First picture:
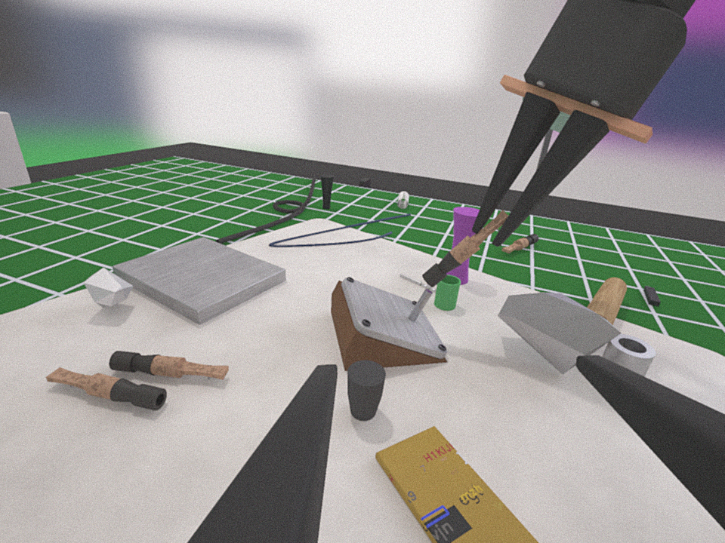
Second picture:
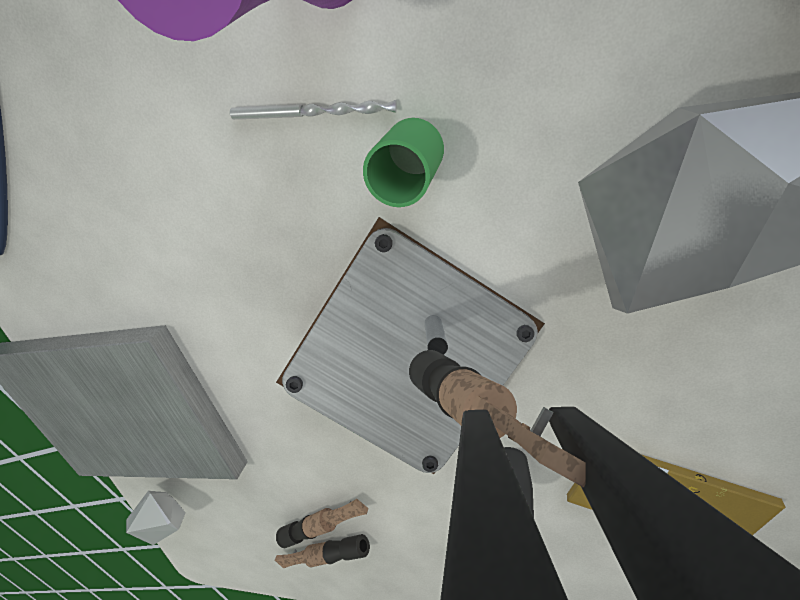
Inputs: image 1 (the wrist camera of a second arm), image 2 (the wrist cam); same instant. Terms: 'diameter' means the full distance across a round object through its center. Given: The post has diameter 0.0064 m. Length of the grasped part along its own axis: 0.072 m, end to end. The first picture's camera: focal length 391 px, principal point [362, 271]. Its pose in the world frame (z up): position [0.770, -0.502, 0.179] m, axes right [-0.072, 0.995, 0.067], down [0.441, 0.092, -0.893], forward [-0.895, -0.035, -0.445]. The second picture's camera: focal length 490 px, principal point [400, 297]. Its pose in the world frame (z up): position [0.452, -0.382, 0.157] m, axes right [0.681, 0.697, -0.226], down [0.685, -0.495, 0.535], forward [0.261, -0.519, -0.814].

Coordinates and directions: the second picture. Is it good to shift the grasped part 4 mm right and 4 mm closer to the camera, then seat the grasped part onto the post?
No. Swing the grasped part's back end 16.4 deg left and 6.6 deg farther from the camera, pivoting on its leading end. Then make that move, and push it straight on.
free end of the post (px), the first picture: [429, 291]
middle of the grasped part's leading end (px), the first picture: [427, 281]
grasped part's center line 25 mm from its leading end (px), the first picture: [453, 259]
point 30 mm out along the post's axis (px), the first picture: [450, 257]
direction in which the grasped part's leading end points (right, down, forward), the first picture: [-0.69, 0.64, 0.33]
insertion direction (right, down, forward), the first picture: [-0.45, 0.83, 0.32]
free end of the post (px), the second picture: [437, 347]
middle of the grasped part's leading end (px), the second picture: [428, 370]
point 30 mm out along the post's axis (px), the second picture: [445, 385]
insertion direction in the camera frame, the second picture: [0.01, -0.23, 0.97]
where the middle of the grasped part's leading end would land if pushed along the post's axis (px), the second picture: [427, 362]
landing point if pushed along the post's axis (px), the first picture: [422, 288]

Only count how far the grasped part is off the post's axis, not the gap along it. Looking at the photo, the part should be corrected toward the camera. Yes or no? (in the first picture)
No

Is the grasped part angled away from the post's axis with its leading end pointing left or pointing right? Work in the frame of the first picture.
left

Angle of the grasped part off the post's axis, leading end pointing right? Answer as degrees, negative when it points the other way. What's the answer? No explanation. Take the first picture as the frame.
-17.6
